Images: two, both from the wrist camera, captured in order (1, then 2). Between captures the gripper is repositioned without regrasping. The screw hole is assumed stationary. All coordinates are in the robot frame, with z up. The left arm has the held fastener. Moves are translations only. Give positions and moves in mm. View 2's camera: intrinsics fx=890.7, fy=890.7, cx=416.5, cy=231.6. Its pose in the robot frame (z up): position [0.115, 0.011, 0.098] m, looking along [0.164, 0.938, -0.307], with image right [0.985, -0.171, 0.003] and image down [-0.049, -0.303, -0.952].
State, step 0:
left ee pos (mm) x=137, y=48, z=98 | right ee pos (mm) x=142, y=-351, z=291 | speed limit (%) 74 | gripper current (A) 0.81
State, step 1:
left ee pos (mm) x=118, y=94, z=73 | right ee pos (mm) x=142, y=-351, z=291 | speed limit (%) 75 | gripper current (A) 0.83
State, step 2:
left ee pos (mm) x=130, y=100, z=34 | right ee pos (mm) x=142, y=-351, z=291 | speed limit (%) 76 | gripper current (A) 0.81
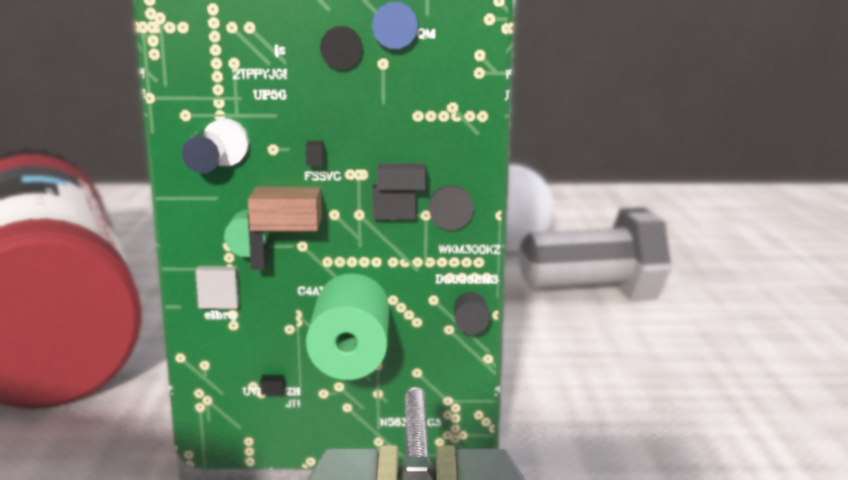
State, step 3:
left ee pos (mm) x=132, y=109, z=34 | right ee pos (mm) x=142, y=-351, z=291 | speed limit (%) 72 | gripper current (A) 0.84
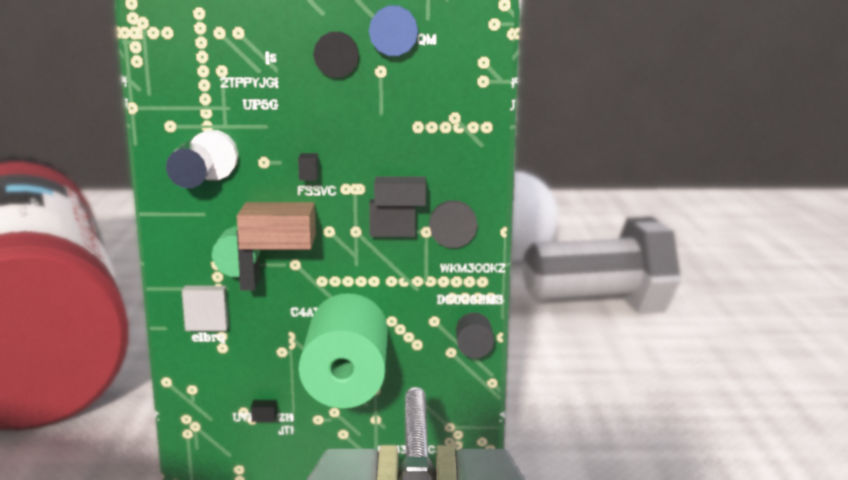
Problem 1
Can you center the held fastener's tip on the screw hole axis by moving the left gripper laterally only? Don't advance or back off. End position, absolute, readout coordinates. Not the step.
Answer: x=121, y=111, z=37
